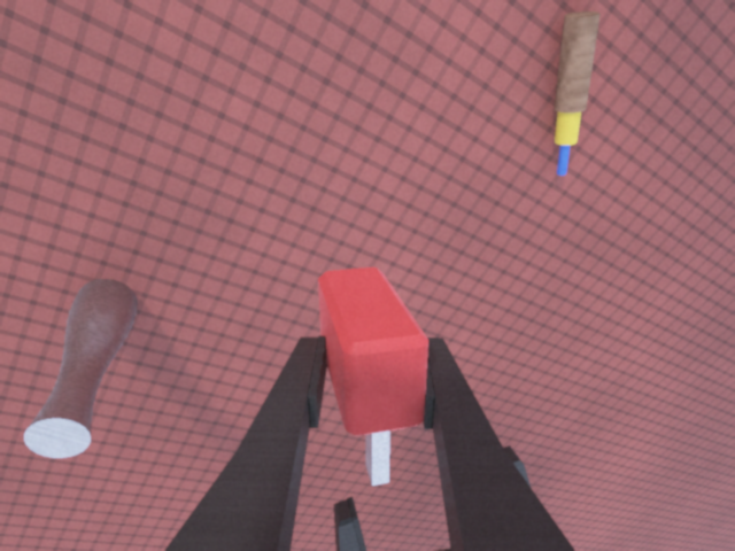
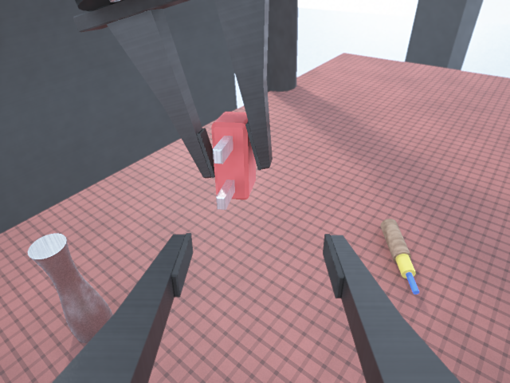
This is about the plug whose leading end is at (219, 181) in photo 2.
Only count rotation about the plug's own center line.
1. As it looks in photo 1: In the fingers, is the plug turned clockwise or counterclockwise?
Counterclockwise
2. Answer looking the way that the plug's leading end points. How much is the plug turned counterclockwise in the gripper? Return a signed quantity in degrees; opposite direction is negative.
14
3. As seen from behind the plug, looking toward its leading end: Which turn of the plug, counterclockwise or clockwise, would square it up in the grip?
Clockwise
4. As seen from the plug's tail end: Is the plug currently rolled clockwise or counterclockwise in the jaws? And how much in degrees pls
Counterclockwise, 14°
